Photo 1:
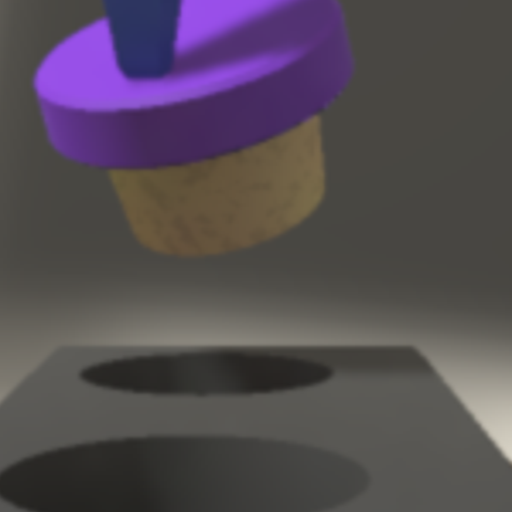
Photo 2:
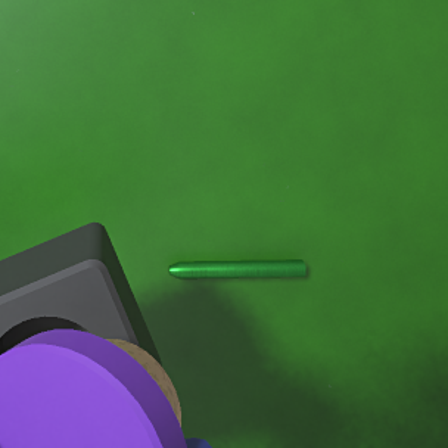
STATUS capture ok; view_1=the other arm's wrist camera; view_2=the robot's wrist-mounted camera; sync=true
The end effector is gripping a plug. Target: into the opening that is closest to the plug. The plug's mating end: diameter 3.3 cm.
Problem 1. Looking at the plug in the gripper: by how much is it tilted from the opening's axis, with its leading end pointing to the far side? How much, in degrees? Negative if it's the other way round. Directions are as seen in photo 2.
1
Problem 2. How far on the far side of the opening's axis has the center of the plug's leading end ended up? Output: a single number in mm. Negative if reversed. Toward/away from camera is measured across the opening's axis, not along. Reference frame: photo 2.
-7
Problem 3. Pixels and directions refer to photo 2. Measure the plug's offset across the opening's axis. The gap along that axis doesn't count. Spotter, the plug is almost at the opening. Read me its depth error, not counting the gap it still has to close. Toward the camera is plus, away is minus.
+7 mm
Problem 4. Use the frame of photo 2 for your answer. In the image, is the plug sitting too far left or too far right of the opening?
Right
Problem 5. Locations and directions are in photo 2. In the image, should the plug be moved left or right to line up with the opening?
Left
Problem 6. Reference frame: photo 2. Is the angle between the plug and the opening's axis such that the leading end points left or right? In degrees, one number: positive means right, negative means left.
27
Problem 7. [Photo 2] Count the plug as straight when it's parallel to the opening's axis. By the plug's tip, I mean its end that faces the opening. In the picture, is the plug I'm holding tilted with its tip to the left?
No
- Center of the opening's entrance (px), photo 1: [207, 372]
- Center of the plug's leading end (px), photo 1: [228, 203]
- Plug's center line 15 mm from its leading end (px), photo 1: [206, 113]
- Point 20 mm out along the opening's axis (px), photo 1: [208, 218]
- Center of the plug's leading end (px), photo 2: [119, 405]
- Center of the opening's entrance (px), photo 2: [47, 379]
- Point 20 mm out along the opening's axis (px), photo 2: [39, 424]
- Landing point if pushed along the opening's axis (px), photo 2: [117, 359]
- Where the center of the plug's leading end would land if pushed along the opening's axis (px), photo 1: [228, 350]
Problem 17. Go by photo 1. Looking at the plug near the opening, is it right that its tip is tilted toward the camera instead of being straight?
No
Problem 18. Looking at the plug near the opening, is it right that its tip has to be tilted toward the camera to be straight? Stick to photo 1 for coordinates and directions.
Yes
